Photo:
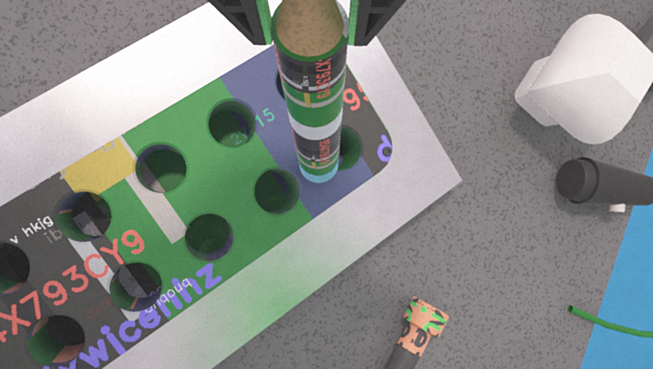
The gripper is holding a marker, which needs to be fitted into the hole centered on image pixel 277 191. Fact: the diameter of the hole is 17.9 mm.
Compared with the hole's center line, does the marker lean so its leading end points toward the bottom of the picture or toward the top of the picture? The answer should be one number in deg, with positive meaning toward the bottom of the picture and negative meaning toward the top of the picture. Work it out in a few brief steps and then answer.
Leading end at (318, 164)
50 mm back along its center line: (315, 119)
If it were straight, that would be at (362, 156)
The difference has a component of 37.0 px toward the top of the picture
At about 3.42 px/mm, that's 37.0 / 3.42 = 10.8 mm
Its back end leans asin(10.8 / 50) = 12° that way, so its leading end points toward the bottom of the picture
Answer: 12
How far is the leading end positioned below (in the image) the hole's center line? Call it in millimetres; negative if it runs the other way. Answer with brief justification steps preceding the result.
Leading end at (318, 164), hole at (277, 191)
Gap along the axis ≈ 2.4 mm
Pushed straight in, it lands at (317, 165)
Its miss has a component of 26.6 px toward the top of the picture
Scale that way ≈ 2.55 px/mm
Offset = 26.6 / 2.55 = 10.4 mm
Answer: -10.4
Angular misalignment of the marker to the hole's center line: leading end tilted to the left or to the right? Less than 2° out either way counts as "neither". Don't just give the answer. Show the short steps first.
Leading end at (318, 164)
50 mm back along its center line: (315, 119)
If it were straight, that would be at (362, 156)
The difference has a component of 43.1 px to the left
At about 3.28 px/mm, that's 43.1 / 3.28 = 13.1 mm
Its back end leans asin(13.1 / 50) = 15° that way, so its leading end points to the right
Answer: Right
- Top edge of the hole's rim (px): (277, 168)
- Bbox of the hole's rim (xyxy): [254, 168, 300, 214]
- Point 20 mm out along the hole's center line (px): (287, 191)
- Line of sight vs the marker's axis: 15°
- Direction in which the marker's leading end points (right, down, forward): [0.00, 0.23, 0.97]
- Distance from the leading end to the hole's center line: 19.0 mm
